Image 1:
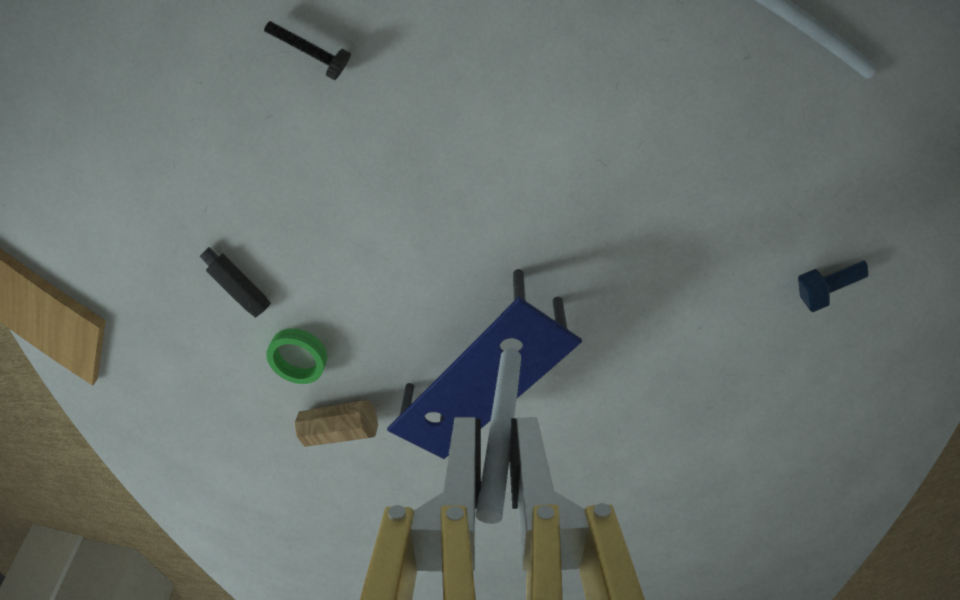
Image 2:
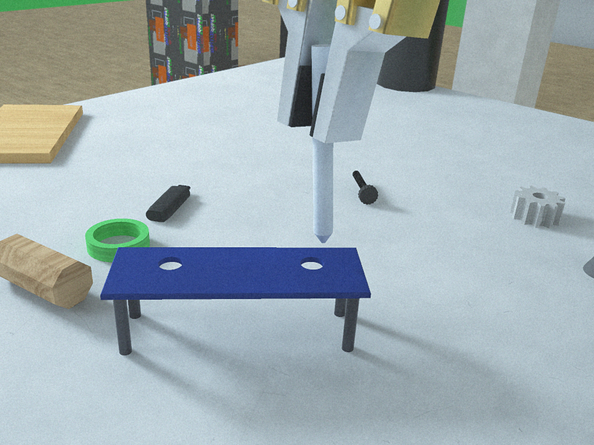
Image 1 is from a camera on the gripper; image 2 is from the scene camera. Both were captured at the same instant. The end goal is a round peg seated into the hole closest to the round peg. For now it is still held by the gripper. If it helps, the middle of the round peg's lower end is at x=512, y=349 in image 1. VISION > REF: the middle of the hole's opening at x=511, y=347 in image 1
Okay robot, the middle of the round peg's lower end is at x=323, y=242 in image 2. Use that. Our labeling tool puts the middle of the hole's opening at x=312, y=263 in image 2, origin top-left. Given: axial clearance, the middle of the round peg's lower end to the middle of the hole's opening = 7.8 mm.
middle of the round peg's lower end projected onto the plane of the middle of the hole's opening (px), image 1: x=511, y=336
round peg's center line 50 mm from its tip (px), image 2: x=322, y=122
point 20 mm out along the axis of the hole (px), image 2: x=315, y=219
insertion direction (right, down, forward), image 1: [0.03, -0.57, 0.82]
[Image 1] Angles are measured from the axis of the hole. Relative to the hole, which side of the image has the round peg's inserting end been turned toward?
Right
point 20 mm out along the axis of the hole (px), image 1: x=512, y=380
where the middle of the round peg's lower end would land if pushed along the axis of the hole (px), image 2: x=322, y=258
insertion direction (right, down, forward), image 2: [-0.05, 0.88, 0.47]
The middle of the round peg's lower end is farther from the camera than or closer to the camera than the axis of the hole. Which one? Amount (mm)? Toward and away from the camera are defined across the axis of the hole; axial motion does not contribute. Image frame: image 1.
closer, 5.7 mm
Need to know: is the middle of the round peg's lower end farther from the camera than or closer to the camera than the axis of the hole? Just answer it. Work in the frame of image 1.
closer
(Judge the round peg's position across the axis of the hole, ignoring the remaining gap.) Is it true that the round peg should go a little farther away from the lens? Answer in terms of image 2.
No
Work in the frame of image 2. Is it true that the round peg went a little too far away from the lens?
Yes
